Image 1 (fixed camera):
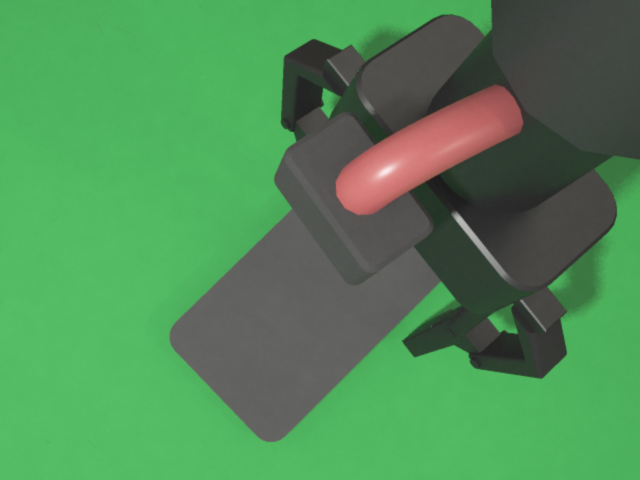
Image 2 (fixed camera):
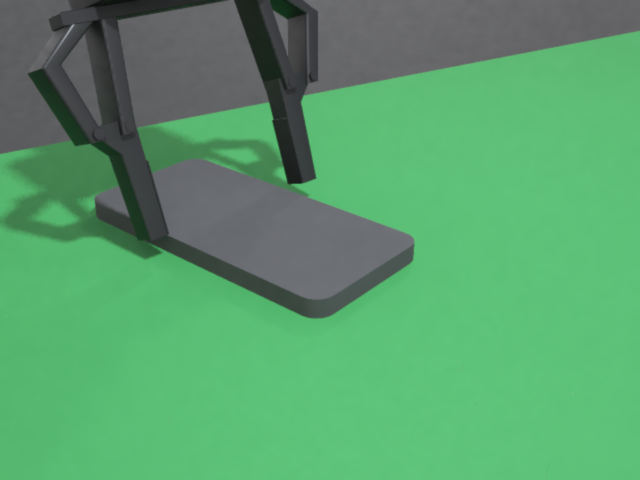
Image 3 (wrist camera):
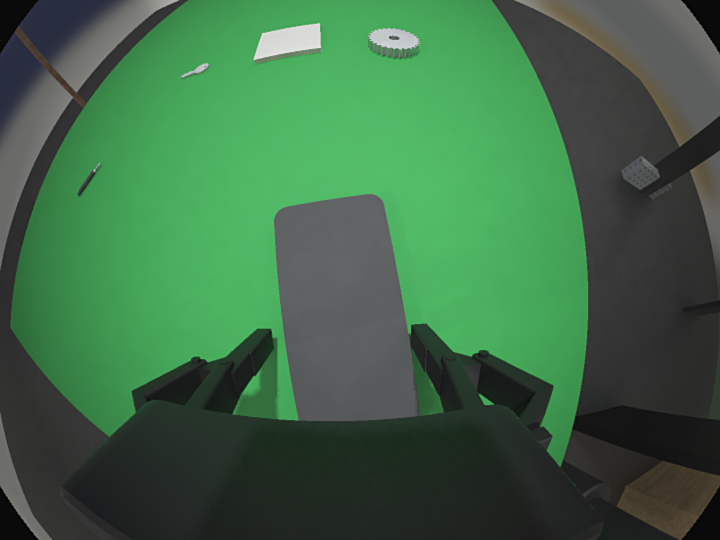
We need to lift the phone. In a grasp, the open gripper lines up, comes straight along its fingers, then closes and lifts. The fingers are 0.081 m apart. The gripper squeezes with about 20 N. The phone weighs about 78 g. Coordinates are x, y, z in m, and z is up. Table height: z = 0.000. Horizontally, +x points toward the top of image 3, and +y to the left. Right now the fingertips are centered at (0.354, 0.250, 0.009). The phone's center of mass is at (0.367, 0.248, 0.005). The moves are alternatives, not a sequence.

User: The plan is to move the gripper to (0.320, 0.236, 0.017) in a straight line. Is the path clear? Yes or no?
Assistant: Yes

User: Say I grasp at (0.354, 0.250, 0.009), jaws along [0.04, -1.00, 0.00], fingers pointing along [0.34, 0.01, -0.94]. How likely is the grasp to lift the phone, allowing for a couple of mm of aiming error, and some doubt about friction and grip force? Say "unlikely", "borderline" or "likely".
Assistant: borderline

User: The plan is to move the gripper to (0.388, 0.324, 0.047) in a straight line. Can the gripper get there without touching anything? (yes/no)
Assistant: no

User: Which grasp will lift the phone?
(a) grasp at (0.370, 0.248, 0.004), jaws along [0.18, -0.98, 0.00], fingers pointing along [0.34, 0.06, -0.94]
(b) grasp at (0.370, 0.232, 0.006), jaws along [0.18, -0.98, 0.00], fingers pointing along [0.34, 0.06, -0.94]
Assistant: (a)

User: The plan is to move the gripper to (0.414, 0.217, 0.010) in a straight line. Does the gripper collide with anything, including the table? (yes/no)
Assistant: yes

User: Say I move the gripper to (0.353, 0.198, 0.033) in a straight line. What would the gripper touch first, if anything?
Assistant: Nothing

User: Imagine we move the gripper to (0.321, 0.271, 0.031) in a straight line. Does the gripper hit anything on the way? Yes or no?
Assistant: Yes
